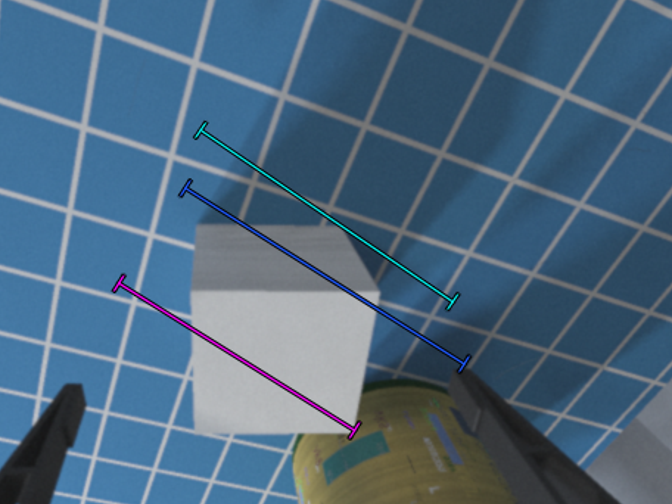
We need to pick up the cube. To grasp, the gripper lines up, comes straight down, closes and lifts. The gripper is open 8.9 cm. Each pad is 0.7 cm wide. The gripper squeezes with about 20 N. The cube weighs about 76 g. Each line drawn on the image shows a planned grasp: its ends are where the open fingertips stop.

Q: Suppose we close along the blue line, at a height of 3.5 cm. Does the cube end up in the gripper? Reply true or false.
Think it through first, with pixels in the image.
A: Open fingertips: (185, 188) and (464, 363)
Way in: clear.
The fingers overlap it by 0.8 cm from their tips.
They meet a corner or a slope.
That's too steep for friction to hold.
Answer: false
